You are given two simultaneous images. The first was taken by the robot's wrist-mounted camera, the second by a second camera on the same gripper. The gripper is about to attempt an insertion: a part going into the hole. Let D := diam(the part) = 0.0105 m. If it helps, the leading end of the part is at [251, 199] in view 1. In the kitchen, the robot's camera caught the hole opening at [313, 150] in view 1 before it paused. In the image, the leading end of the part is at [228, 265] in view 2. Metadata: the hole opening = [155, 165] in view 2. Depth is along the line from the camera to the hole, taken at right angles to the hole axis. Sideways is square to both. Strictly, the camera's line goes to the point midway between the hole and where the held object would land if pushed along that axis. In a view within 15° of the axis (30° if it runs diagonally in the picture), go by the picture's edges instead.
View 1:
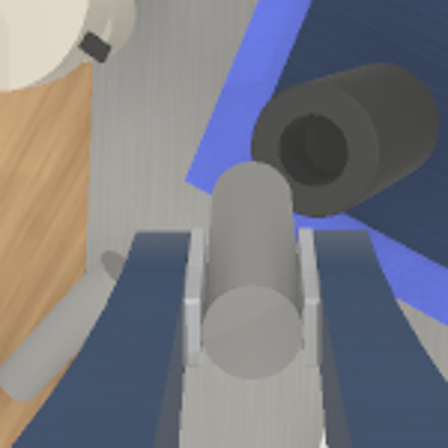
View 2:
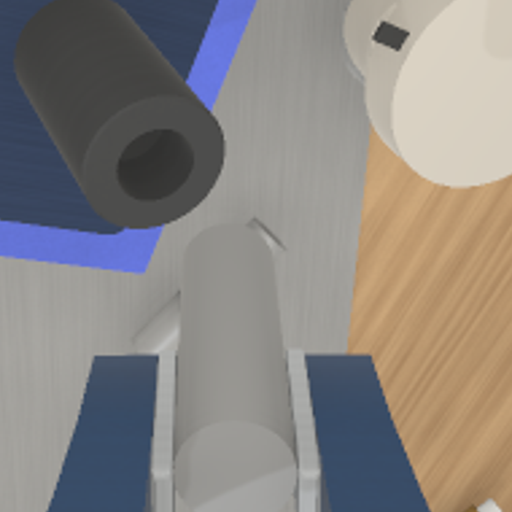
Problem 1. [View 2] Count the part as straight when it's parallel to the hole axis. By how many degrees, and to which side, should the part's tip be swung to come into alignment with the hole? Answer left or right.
14 degrees, left

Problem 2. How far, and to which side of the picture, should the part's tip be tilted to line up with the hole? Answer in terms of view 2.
14° to the left

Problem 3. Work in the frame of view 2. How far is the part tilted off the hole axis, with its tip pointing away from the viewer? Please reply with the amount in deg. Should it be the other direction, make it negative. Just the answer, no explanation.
19

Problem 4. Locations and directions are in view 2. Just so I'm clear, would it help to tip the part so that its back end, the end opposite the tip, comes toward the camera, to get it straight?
No

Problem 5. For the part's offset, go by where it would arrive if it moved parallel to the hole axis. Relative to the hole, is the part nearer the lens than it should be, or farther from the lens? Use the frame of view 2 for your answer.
Nearer

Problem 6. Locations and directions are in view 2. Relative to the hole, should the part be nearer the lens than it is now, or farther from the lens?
Farther

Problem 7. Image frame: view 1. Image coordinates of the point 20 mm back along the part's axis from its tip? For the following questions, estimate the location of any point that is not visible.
[252, 260]

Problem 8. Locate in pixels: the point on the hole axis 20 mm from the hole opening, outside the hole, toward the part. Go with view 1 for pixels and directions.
[264, 171]

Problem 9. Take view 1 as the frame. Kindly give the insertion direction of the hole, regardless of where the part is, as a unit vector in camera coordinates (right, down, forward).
[0.37, -0.03, 0.93]

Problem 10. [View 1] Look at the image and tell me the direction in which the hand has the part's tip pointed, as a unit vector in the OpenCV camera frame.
[0.00, -0.21, 0.98]

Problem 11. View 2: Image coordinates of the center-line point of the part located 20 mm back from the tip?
[231, 357]

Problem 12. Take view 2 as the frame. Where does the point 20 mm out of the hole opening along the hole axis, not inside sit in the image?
[213, 246]

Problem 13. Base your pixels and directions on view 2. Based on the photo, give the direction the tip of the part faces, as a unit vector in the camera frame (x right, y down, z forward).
[0.05, -0.35, 0.94]

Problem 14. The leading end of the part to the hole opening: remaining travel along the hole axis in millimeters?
27.2 mm

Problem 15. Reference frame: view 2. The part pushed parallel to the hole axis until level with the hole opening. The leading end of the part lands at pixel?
[147, 151]

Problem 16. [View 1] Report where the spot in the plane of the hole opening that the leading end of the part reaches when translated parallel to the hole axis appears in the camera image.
[319, 167]

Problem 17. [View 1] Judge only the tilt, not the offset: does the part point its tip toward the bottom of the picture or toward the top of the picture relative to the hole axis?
up
